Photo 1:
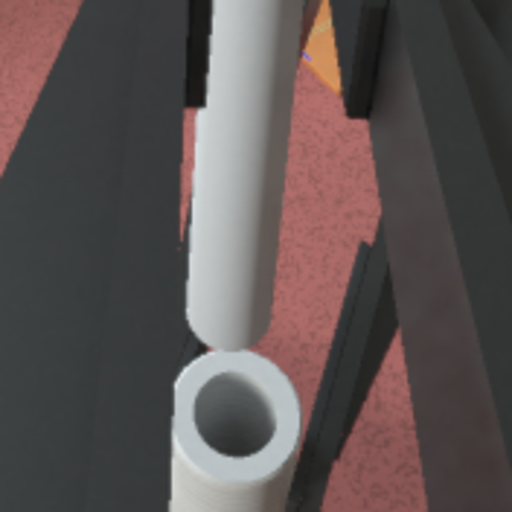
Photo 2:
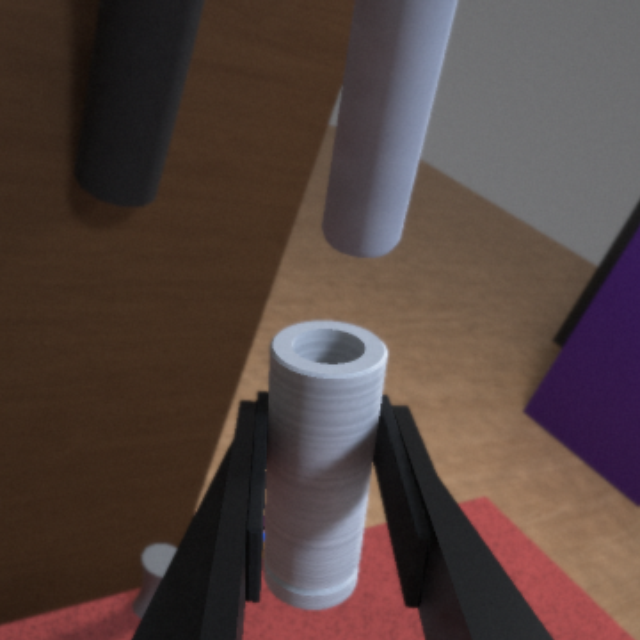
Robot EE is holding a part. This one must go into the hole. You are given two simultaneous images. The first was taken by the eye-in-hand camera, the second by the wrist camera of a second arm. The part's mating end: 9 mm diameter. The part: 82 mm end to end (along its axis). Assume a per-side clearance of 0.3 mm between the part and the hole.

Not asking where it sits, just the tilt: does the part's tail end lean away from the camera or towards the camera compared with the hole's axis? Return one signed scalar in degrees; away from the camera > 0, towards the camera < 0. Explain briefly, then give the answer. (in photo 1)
If it were straight, the part would be seen about 28° from end-on
It's seen about 40° from end-on
Its tail end leans 40 - 28 = 12° away from the camera, so its leading end points towards the camera
So: 12

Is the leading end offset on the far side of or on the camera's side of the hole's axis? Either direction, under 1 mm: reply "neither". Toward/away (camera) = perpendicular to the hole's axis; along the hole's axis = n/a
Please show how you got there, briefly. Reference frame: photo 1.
Photo 1: leading end at (228, 319), hole at (235, 413)
Photo 2: leading end at (359, 238), hole at (328, 345)
Let g be the gap along the axis, d the offset away from photo 1's camera, and s the offset to the right in photo 1
s ≈ -1.7 mm
In photo 1 it looks 8.8 mm out along the axis: 0.41 g + 0.91 d + 0.01 s = 8.8
In photo 2 it looks 12.5 mm out along the axis: 0.88 g - 0.45 d - 0.15 s = 12.5
Solving: g = 15.3 mm, d = 2.8 mm
So: far side

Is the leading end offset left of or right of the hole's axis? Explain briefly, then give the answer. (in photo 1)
Leading end at (228, 319), hole at (235, 413)
Gap along the axis ≈ 15.3 mm
Pushed straight in, it lands at (222, 385)
Its miss has a component of 15.2 px left
Scale that way ≈ 8.81 px/mm
Offset = 15.2 / 8.81 = 1.7 mm
So: left
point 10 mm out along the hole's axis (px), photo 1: (239, 371)
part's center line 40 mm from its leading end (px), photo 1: (252, 15)
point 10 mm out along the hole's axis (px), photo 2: (334, 273)
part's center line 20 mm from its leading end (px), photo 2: (395, 51)
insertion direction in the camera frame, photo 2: [-0.02, 0.82, 0.57]
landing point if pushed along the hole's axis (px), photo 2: (347, 355)

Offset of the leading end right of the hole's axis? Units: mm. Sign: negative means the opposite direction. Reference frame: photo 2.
2.6
